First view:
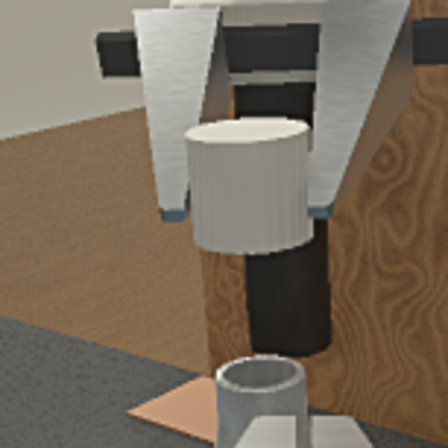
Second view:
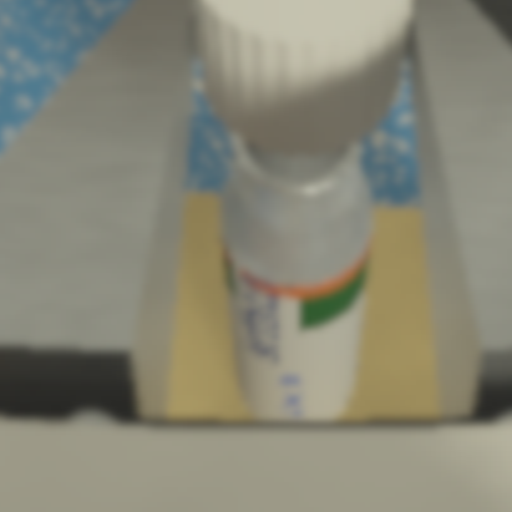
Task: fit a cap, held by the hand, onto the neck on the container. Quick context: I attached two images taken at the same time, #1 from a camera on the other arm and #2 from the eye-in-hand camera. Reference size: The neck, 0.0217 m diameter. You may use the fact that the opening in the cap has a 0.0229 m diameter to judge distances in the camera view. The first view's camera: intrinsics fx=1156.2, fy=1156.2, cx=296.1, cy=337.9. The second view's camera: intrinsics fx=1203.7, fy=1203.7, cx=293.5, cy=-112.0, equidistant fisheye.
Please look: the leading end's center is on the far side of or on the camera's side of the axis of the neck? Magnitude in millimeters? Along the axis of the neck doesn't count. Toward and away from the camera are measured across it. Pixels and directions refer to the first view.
9 mm to the far side
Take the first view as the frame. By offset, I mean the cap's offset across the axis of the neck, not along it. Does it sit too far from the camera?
Yes.
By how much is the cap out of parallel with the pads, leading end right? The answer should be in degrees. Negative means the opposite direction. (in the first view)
0
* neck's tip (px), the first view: (259, 372)
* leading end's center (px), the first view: (253, 236)
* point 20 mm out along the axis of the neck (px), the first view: (254, 292)
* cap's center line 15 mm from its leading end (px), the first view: (249, 174)
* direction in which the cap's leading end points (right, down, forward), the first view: [0.05, 0.93, 0.36]
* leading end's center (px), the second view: (301, 72)
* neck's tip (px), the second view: (296, 135)
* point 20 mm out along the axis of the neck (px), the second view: (296, 64)
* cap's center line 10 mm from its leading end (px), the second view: (301, 28)
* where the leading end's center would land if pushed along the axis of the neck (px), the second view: (300, 183)
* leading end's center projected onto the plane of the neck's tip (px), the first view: (261, 357)
